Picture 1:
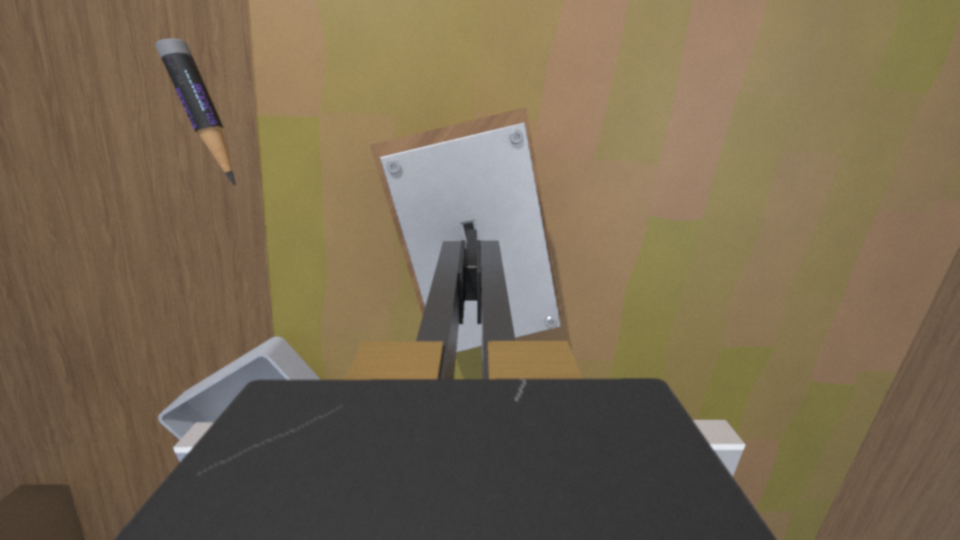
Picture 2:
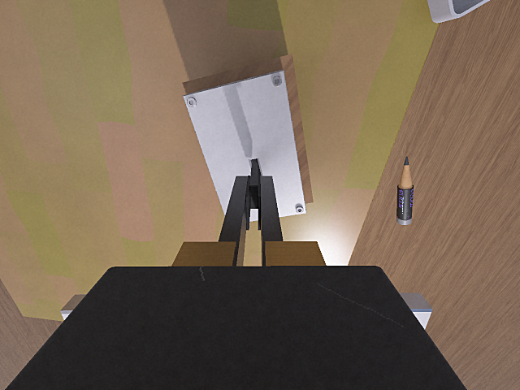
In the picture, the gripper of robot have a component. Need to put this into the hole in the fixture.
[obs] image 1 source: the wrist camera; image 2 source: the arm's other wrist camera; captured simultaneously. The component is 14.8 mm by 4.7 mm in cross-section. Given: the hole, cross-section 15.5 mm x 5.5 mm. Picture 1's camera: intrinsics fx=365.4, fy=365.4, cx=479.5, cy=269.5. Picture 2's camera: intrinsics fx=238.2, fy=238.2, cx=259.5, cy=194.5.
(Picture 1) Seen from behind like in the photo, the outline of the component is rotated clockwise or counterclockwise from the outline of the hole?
clockwise
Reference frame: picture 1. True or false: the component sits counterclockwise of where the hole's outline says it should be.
False.
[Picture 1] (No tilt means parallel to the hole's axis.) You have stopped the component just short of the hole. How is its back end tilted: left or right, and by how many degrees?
Left, 4°
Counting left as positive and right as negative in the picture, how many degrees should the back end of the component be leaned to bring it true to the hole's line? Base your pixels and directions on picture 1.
-4°
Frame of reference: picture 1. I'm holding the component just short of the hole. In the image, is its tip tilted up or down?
Up
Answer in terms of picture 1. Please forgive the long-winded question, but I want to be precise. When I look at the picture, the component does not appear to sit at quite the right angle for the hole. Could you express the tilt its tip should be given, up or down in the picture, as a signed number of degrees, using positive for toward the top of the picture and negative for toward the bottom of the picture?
-6°
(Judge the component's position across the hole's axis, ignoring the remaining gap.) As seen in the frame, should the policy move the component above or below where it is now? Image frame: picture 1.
Above
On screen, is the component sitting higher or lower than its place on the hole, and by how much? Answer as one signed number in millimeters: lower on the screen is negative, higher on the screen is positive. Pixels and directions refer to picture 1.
-0.9 mm
